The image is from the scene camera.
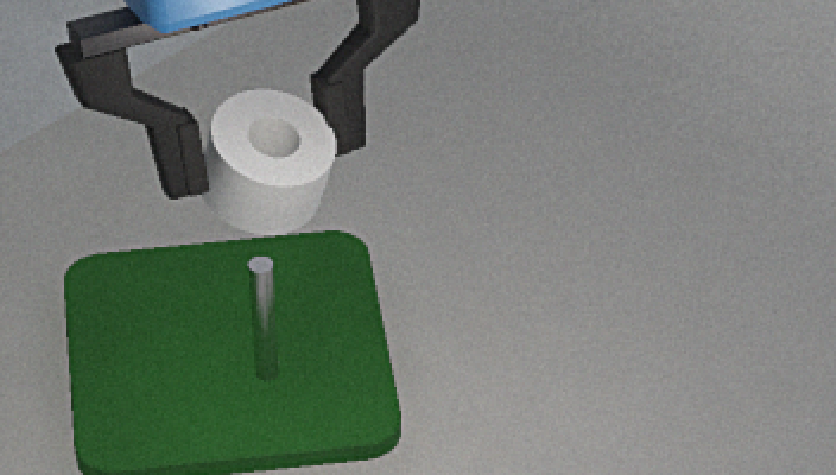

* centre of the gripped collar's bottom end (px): (259, 186)
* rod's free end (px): (260, 264)
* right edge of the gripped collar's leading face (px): (319, 193)
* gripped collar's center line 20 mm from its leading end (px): (273, 139)
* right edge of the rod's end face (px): (273, 263)
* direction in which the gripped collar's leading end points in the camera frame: [-0.21, 0.53, 0.82]
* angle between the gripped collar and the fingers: 30 deg
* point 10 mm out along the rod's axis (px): (259, 238)
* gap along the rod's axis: 28.6 mm
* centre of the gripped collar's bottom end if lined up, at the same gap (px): (256, 188)
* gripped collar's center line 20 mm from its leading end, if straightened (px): (255, 131)
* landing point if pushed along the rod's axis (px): (263, 262)
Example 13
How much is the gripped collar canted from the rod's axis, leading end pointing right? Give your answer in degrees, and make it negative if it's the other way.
-14
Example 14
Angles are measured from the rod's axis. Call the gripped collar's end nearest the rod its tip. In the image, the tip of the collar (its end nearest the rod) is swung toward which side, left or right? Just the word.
left
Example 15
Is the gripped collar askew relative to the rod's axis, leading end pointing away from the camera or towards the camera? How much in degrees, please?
away, 9 deg
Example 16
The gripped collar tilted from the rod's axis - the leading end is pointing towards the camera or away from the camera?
away
